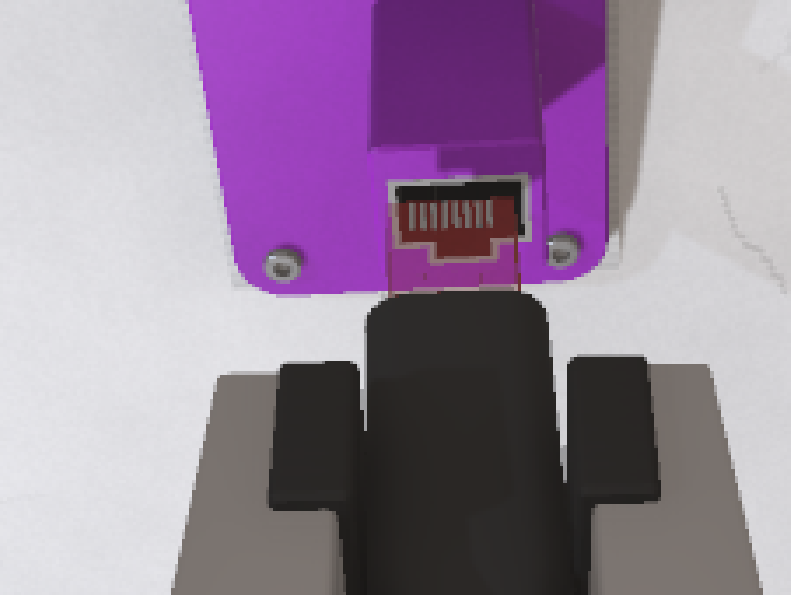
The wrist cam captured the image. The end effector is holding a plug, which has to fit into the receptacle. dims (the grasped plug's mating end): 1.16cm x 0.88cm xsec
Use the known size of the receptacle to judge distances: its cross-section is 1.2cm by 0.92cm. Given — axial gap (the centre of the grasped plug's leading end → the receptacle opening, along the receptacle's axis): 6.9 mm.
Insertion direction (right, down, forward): [-0.03, -0.71, 0.70]
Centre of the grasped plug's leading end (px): (451, 225)
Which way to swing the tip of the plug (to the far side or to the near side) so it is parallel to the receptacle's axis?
Far side
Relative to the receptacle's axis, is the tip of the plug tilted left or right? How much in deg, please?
1 degree left
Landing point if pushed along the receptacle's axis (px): (450, 178)
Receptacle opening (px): (460, 211)
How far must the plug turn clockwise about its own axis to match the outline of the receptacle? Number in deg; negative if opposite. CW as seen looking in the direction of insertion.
-2
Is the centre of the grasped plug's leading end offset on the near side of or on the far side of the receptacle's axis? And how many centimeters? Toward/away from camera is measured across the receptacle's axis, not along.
0.40 cm to the near side
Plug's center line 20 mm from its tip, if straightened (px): (454, 377)
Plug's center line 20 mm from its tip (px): (459, 382)
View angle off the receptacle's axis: 40 degrees
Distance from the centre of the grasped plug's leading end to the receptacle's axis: 0.41 cm
